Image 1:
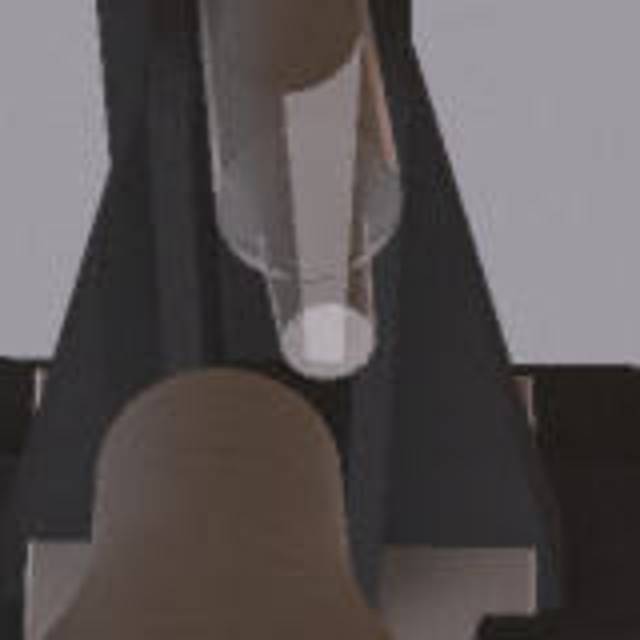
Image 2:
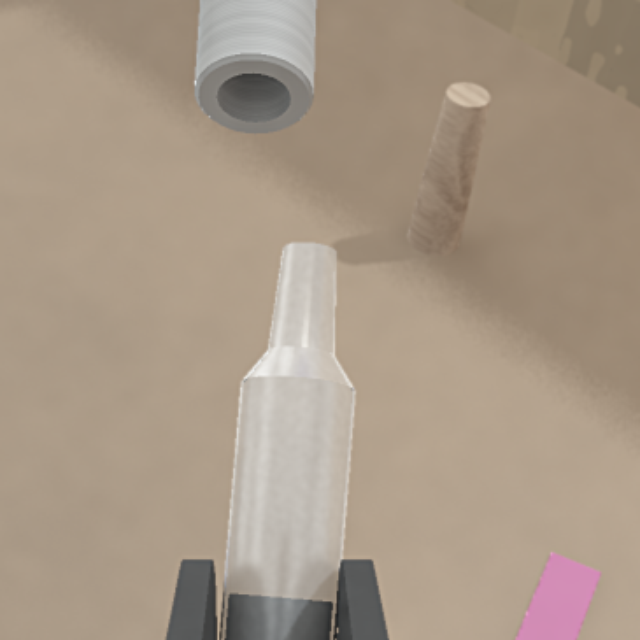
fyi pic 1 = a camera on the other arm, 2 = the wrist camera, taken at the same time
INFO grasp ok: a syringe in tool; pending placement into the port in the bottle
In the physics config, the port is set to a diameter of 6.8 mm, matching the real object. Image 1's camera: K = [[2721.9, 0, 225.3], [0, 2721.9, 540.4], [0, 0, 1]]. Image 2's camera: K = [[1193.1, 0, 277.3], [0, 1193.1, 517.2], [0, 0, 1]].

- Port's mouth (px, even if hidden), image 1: (219, 477)
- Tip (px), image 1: (328, 341)
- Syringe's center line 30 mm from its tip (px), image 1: (285, 32)
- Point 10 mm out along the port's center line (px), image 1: (219, 390)
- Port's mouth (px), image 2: (253, 98)
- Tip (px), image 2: (309, 250)
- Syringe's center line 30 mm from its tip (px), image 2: (281, 591)
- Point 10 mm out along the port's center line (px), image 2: (249, 191)
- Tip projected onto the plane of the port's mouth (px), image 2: (313, 101)
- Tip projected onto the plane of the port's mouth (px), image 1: (340, 472)
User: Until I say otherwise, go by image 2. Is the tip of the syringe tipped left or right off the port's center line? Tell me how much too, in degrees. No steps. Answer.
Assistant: Right, 3 degrees
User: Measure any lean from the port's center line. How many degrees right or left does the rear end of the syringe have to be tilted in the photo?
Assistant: 3° right.
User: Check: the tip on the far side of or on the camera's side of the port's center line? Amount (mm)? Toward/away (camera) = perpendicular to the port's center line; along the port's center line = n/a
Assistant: Far side, 0.1 mm
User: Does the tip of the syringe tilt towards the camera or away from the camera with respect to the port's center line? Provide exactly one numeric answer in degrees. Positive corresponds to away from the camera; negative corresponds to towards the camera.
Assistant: -15
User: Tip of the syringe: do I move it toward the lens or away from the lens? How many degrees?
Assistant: Away from the lens, 15°
